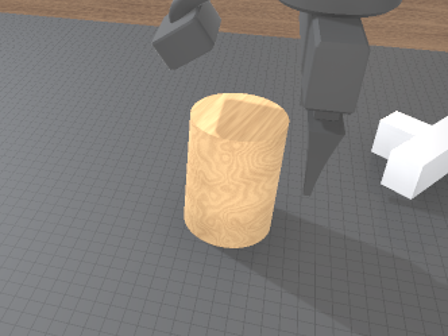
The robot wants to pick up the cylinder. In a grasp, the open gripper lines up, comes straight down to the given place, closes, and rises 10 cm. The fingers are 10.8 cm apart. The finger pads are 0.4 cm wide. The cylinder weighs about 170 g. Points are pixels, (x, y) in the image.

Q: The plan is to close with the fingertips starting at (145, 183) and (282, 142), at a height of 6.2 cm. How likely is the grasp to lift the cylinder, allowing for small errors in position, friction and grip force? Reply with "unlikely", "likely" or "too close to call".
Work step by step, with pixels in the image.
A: Way in: clear.
The fingers overlap it by 2.7 cm from their tips.
Width at the pads: 6.2 cm
Once gripped, the pads press on it about 10° from head-on.
Weight: about 170 g
Center of mass: (232, 170), 0.7 cm horizontally from the middle of where it's gripped
The pads can hold that.
Answer: likely
